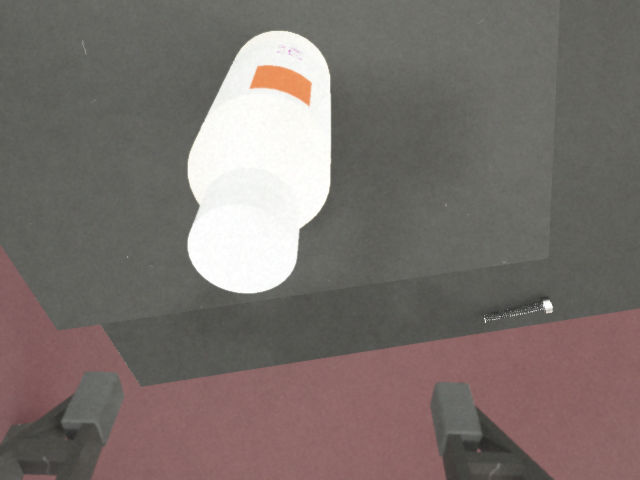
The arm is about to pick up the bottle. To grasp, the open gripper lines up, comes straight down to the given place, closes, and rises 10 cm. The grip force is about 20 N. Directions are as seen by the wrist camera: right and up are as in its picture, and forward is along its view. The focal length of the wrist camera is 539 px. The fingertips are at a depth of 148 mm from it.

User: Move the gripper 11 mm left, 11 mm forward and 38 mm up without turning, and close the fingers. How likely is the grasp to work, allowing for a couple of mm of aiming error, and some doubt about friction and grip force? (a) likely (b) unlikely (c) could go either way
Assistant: c
